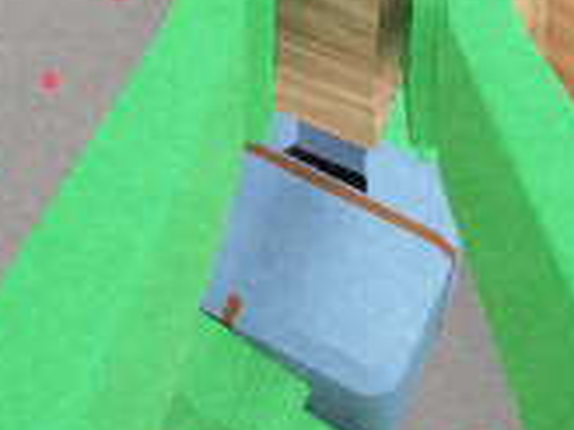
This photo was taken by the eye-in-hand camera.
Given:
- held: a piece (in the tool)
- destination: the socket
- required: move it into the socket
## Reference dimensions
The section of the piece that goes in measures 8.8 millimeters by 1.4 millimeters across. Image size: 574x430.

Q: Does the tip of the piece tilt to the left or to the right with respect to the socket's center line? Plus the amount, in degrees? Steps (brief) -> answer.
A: Tip at [332, 156]
30 mm back along its center line: [339, 35]
If it were straight, that would be at [339, 35]
The difference has a component of 0.0 px to the left
At about 9.42 px/mm, that's 0.0 / 9.42 = 0.0 mm
Its back end leans asin(0.0 / 30) = 0° that way
=> 0 degrees
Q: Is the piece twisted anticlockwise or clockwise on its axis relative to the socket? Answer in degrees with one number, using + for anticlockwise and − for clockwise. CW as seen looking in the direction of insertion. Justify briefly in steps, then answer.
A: Across its tip, its midline runs from [300, 142] to [365, 169]
Matched to the socket, that would run from [301, 140] to [364, 171]
So it's rolled about 3° anticlockwise
=> 3
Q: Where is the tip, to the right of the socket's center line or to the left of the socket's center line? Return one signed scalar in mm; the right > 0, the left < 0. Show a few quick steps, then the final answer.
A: Tip at [332, 156], socket at [329, 162]
Gap along the axis ≈ 2.7 mm
Pushed straight in, it lands at [332, 165]
Its miss has a component of 2.5 px to the right
Scale that way ≈ 8.21 px/mm
Offset = 2.5 / 8.21 = 0.3 mm
=> 0.3
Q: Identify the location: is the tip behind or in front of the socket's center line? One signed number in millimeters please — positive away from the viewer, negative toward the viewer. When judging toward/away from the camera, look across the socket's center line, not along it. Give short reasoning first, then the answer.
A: Tip at [332, 156], socket at [329, 162]
Gap along the axis ≈ 2.7 mm
Pushed straight in, it lands at [332, 165]
Its miss has a component of 3.6 px toward the viewer
Scale that way ≈ 7.99 px/mm
Offset = 3.6 / 7.99 = 0.5 mm
=> -0.5
